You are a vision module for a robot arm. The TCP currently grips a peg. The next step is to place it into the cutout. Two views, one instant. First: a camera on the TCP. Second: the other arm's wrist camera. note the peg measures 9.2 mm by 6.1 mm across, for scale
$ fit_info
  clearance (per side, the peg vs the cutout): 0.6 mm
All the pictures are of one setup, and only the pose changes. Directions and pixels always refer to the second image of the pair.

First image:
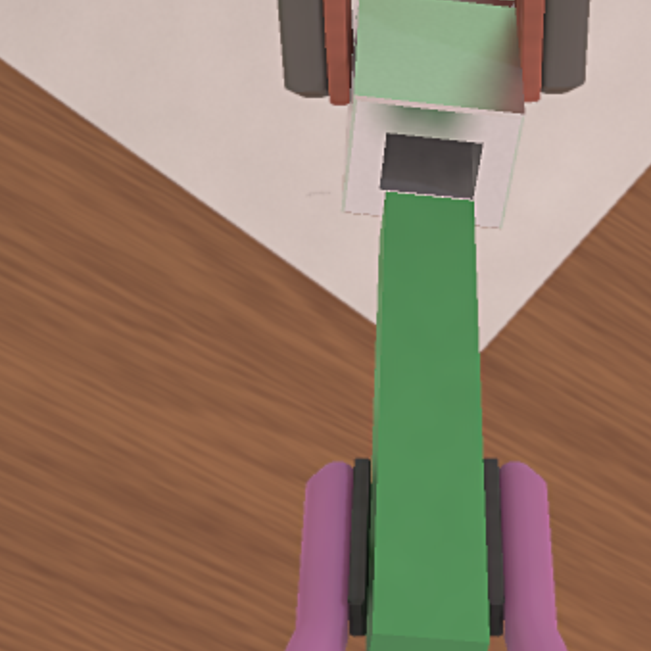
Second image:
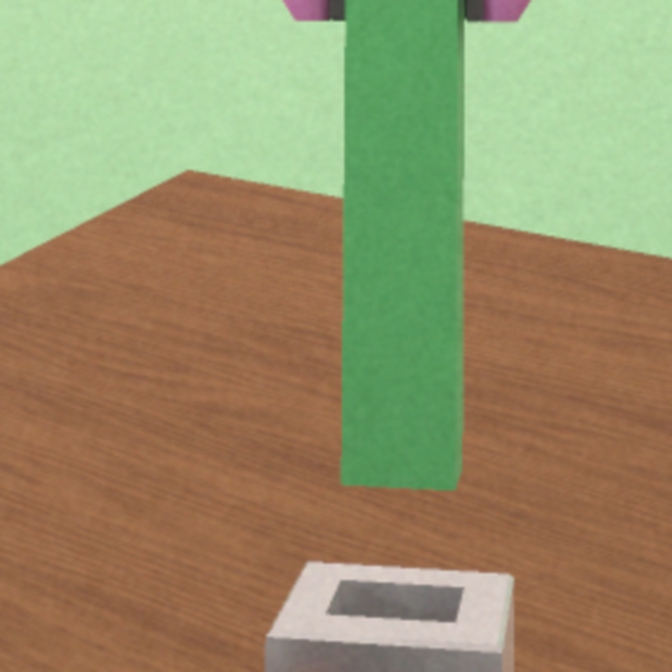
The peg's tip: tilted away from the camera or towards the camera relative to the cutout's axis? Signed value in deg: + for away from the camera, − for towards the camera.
0
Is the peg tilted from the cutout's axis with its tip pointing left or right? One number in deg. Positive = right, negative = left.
0
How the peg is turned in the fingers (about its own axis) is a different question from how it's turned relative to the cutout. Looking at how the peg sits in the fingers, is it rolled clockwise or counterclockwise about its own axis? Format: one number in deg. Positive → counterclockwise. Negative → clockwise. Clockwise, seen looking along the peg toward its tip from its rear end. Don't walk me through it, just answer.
-7
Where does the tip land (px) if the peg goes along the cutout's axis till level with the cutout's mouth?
(402, 602)

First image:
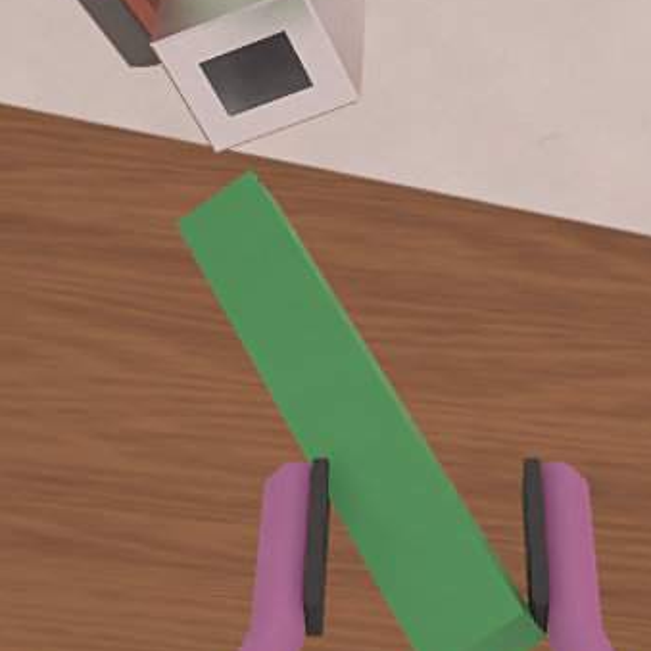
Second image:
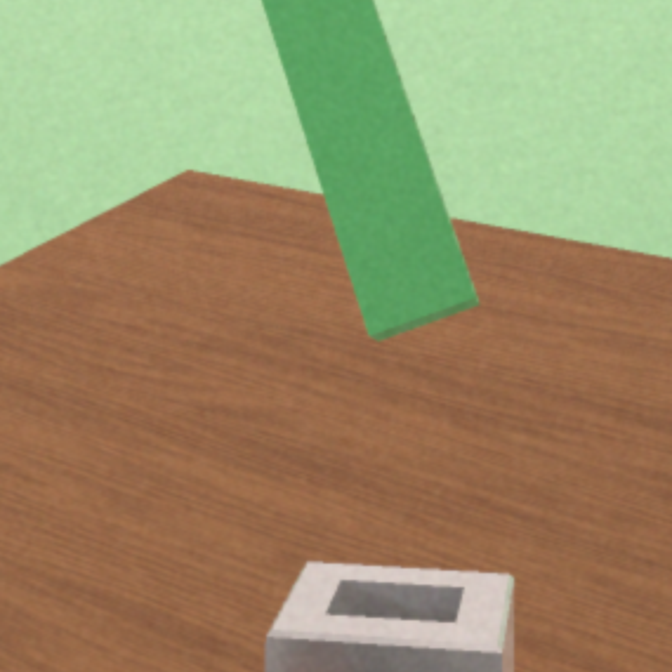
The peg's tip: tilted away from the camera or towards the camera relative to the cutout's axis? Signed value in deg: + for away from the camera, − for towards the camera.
-19
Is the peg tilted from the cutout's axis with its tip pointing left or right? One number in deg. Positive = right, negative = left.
+19
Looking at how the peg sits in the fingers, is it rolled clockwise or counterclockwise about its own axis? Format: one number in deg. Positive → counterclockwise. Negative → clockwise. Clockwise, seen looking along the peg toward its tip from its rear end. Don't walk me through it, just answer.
+25
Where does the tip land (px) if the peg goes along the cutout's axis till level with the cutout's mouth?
(424, 595)

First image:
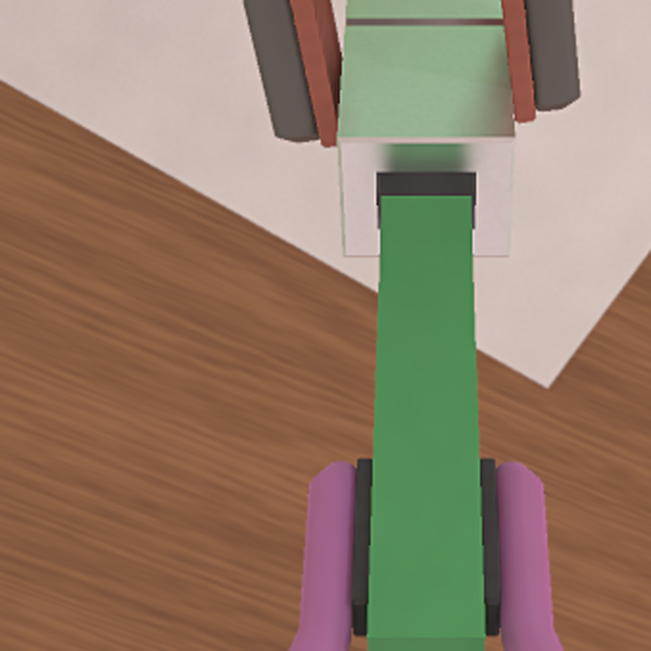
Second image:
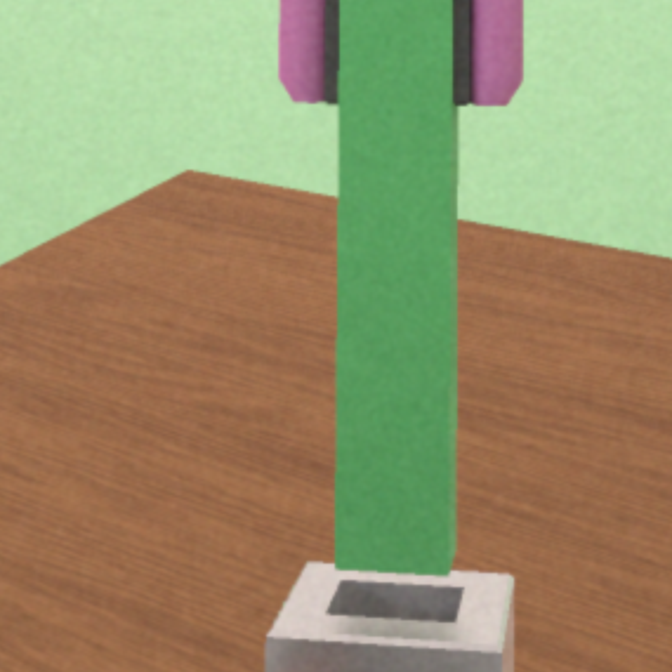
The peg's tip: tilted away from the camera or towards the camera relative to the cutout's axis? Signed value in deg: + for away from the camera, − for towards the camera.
0
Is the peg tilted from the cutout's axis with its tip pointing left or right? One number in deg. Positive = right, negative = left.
0
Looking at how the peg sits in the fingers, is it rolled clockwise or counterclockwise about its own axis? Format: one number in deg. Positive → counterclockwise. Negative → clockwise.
0
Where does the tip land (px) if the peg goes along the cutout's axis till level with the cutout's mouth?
(396, 600)

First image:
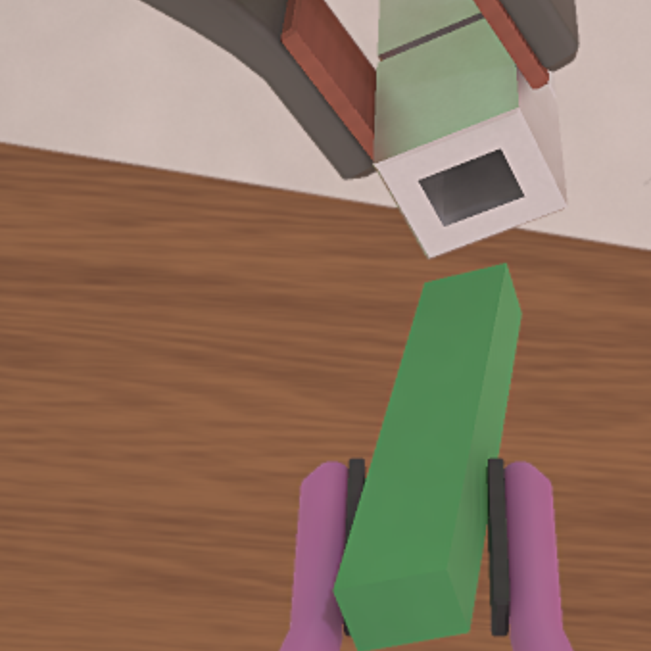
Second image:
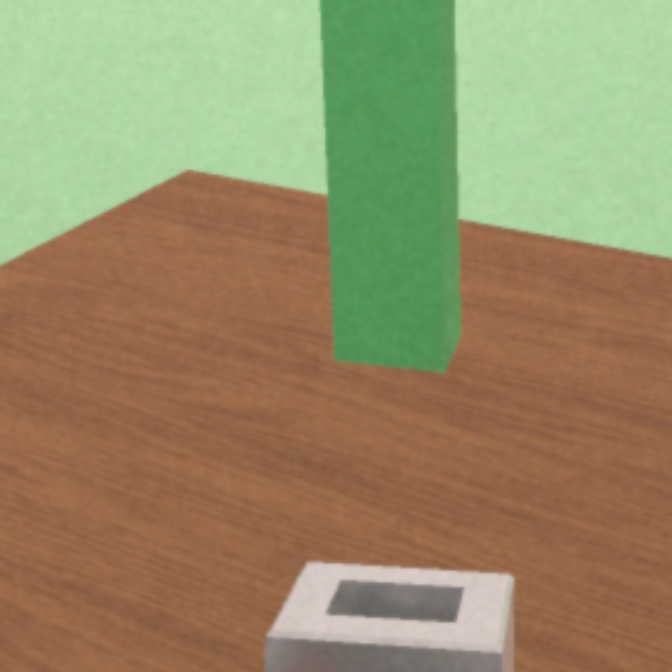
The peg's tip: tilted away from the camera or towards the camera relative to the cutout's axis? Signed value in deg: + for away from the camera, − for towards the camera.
+16
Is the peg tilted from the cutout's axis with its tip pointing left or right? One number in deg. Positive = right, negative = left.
+2
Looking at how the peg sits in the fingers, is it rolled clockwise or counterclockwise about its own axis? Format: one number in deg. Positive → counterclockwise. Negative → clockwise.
+17
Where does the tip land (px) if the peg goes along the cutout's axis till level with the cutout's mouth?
(396, 602)

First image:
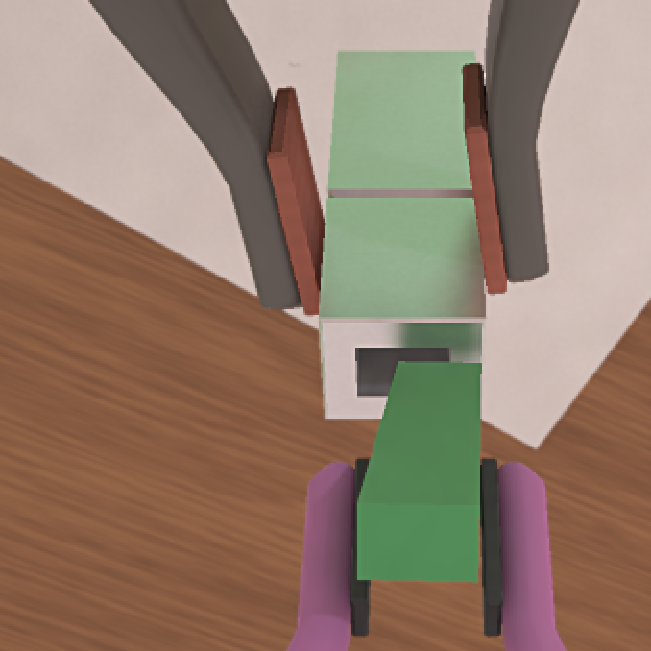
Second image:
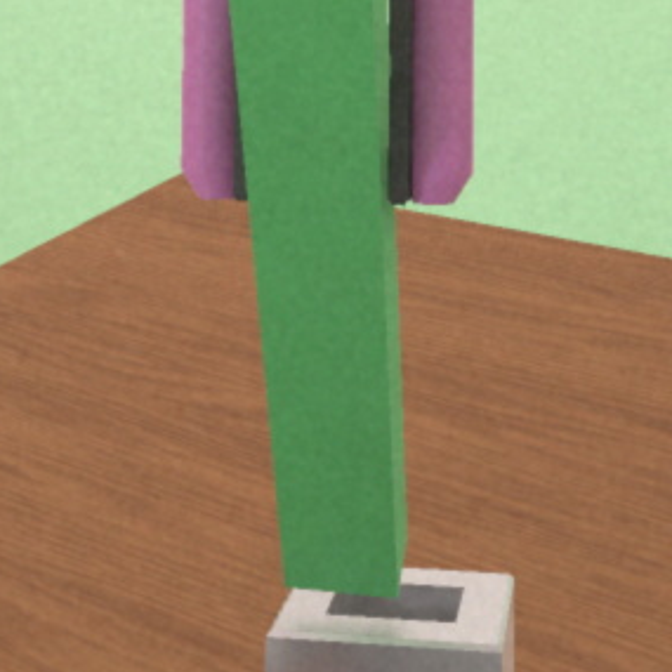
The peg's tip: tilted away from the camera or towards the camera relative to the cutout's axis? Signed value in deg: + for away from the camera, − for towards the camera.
+31
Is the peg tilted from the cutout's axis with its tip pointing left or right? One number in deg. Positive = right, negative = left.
+2
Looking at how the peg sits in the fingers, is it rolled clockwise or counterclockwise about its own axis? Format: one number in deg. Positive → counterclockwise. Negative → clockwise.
-1
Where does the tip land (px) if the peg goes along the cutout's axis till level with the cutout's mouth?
(346, 597)

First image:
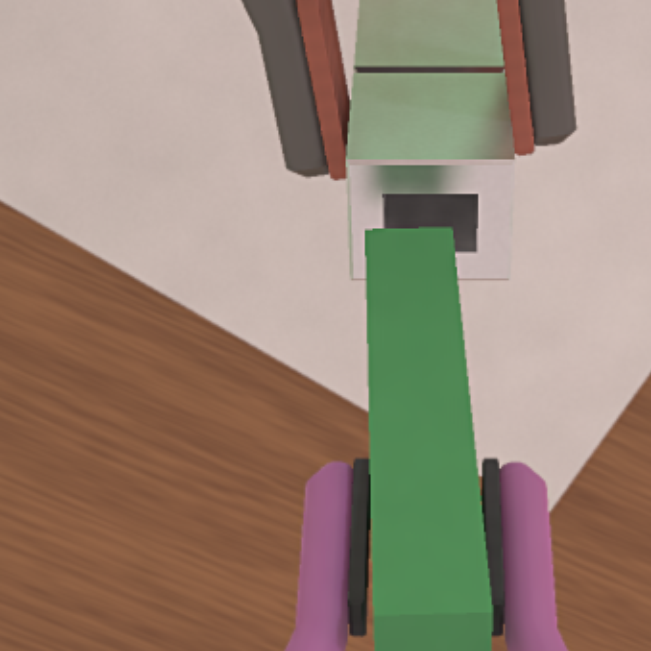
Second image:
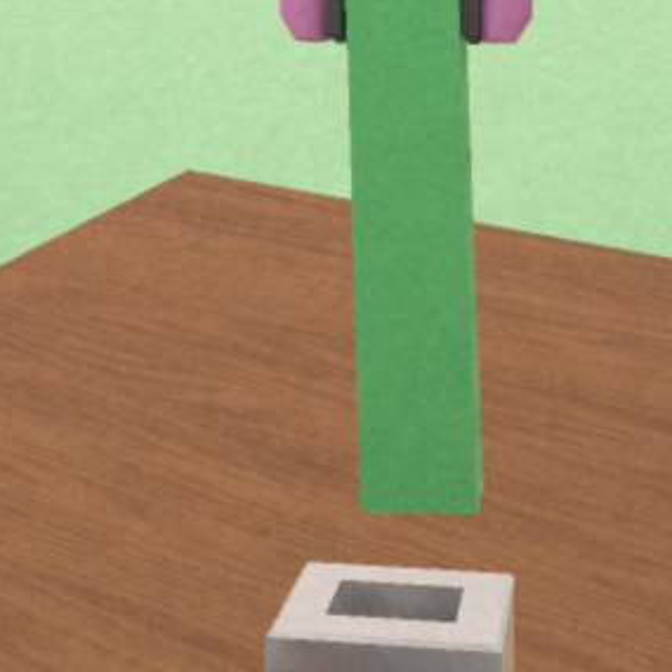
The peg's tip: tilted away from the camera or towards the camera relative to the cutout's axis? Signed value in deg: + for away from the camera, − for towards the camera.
-1
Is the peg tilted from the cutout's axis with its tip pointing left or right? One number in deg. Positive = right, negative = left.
+2
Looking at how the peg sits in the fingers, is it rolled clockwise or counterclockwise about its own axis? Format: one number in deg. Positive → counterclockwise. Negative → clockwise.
0
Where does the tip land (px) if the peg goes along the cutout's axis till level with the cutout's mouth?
(422, 608)
